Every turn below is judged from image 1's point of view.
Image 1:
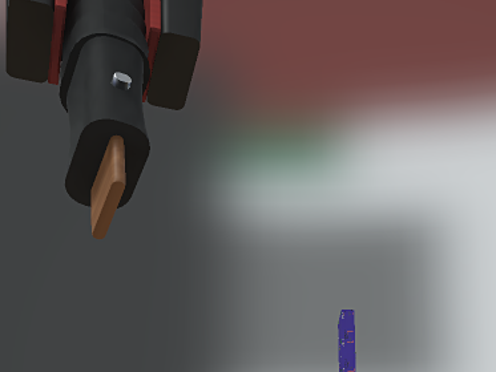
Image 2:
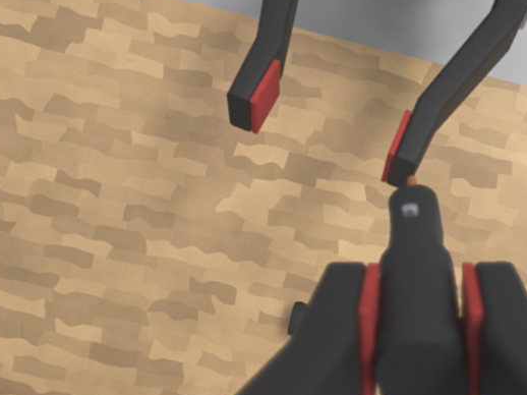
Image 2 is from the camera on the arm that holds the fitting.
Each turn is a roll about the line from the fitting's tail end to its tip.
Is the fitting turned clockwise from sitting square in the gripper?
Yes

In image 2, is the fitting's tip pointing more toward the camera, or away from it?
Away
